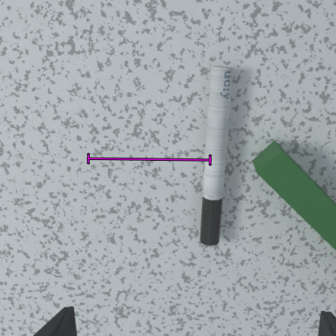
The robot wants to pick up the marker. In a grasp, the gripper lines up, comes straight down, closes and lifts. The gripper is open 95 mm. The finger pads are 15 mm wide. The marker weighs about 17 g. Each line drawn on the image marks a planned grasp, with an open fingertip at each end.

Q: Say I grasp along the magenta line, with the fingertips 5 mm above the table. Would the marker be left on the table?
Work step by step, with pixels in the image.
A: Open fingertips: (88, 158) and (210, 160)
Way in: a finger hits the marker at (214, 171).
Answer: Yes
